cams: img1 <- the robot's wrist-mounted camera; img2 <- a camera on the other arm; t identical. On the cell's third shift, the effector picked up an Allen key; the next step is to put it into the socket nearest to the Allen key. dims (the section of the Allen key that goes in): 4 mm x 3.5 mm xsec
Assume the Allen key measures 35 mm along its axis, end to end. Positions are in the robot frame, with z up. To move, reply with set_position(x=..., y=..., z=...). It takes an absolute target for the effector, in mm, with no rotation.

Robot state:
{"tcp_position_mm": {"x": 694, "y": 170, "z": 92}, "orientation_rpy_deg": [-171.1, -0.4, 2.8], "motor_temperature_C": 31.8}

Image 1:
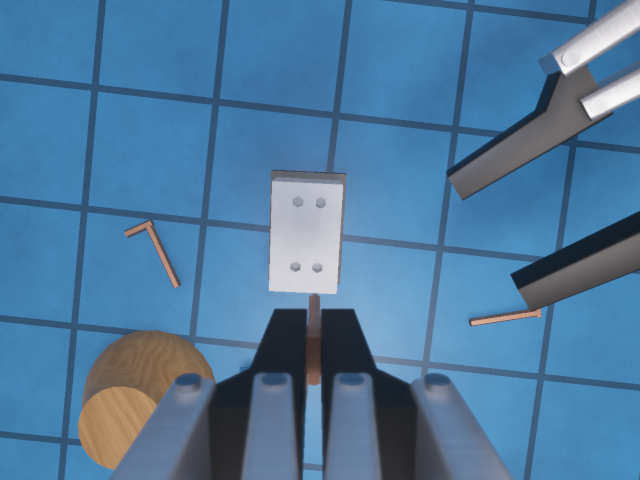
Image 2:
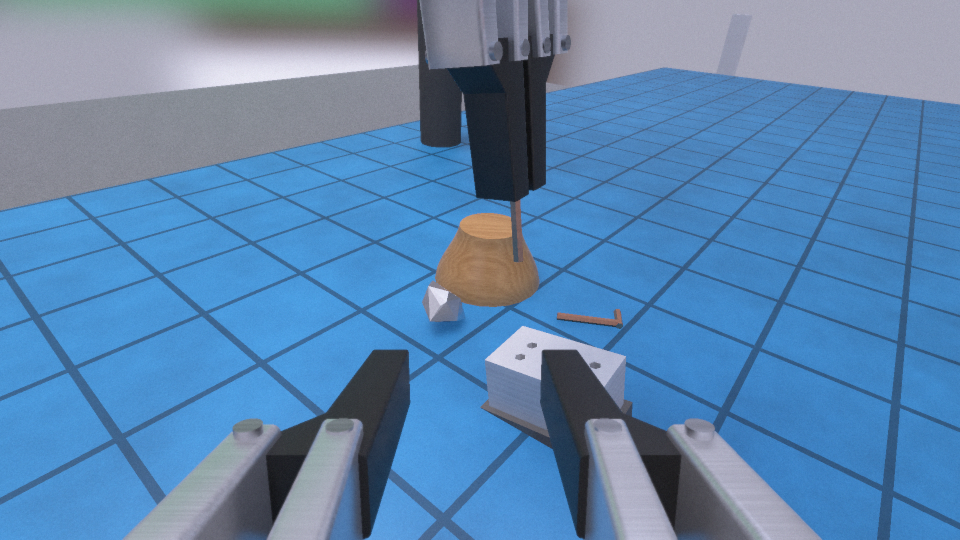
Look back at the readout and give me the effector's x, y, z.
{"x": 694, "y": 170, "z": 92}
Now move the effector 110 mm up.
set_position(x=694, y=170, z=202)
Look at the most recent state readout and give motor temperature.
31.8 C
